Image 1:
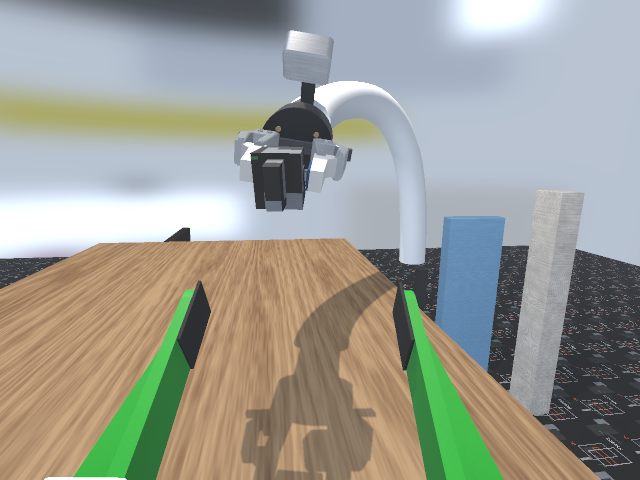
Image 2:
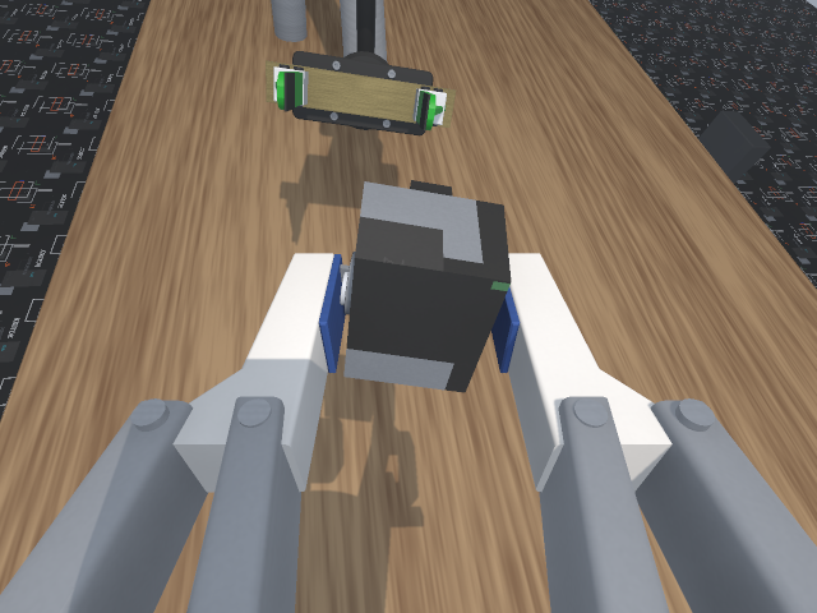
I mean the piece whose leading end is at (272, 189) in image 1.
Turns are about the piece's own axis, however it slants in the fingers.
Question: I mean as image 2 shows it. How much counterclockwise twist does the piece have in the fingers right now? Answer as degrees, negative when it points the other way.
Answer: -9.1

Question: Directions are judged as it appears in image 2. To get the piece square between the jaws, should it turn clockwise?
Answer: No

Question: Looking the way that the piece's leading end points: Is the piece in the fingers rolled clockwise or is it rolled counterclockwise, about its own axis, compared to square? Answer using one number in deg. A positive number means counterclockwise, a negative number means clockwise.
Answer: -9.1

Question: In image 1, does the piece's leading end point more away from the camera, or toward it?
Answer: Toward

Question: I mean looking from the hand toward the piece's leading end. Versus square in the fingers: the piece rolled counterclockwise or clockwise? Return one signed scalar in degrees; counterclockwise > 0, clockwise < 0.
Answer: -9.1

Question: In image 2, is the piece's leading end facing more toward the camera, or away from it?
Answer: Away
